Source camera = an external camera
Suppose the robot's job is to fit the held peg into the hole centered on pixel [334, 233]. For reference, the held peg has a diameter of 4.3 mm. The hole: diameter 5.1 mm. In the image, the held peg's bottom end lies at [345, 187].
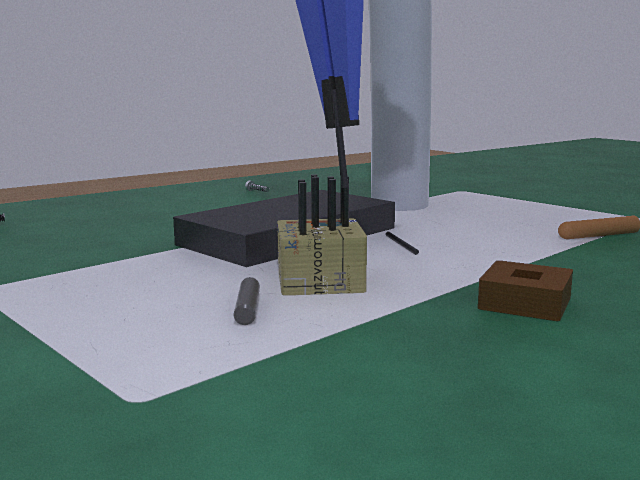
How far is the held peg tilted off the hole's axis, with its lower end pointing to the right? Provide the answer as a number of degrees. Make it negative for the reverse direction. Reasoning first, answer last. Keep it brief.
Lower end at [345, 187]
50 mm back along its center line: [336, 104]
If it were straight, that would be at [345, 103]
The difference has a component of 9.1 px to the left
At about 1.68 px/mm, that's 9.1 / 1.68 = 5.4 mm
Its back end leans asin(5.4 / 50) = 6° that way, so its lower end points to the right
So: +6
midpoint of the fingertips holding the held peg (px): [342, 126]
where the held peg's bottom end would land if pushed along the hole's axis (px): [344, 233]
